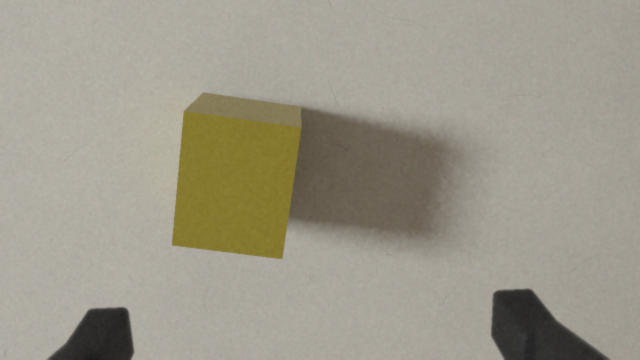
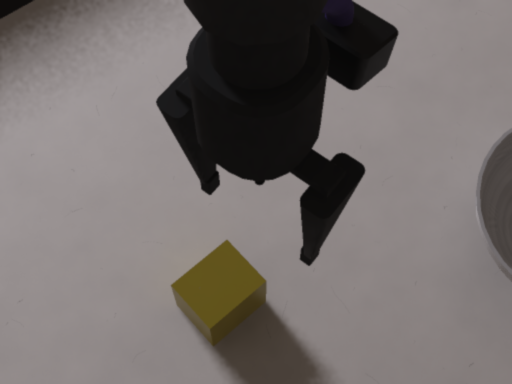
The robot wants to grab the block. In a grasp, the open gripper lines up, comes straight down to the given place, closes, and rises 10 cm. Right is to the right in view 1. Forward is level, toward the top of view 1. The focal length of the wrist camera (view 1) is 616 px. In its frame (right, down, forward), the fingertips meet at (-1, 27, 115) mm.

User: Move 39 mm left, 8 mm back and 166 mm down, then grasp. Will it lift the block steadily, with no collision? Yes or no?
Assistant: No

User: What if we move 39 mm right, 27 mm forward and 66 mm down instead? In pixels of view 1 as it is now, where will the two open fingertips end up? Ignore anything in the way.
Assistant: (327, 117) and (566, 108)

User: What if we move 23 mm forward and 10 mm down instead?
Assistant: (136, 193) and (484, 178)

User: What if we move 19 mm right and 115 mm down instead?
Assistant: (267, 167) and (449, 159)
